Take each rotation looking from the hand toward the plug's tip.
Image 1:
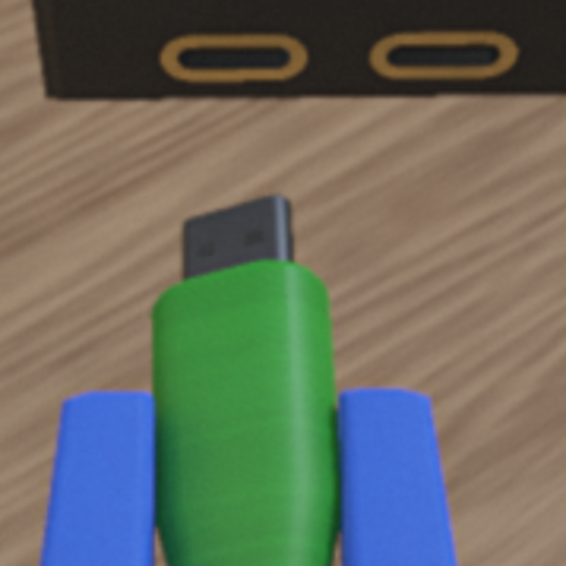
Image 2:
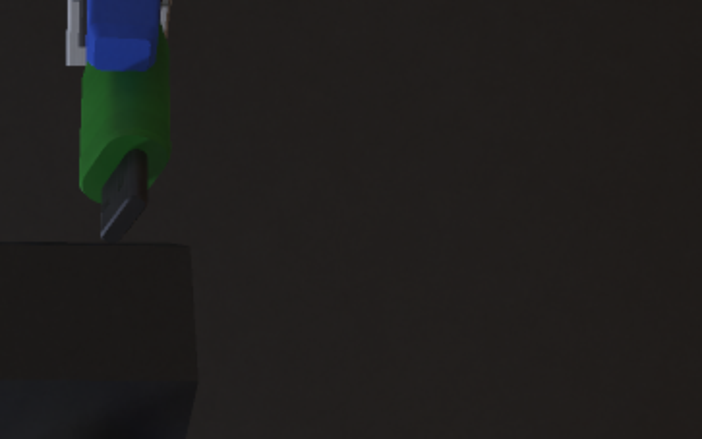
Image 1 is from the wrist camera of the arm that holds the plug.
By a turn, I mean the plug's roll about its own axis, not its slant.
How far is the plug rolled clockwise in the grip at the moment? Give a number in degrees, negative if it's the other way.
-23
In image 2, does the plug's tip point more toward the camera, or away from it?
Toward
